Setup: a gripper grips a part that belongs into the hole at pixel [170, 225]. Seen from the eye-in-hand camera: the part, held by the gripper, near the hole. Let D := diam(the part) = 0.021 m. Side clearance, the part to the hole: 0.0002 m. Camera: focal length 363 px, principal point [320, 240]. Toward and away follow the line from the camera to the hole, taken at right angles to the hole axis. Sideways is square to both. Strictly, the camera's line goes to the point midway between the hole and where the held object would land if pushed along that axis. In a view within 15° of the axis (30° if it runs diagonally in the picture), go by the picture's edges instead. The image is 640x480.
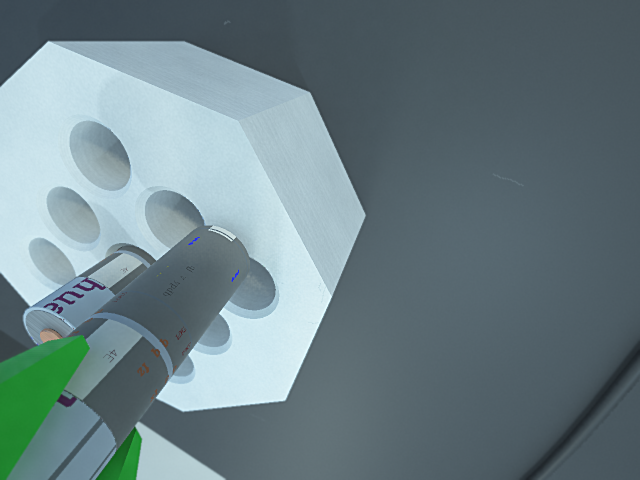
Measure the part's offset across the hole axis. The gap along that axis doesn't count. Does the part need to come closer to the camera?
No.

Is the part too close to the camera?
Yes.

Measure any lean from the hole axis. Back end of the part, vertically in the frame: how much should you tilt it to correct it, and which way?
2°, up

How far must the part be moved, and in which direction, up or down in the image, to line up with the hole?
16.0 mm up
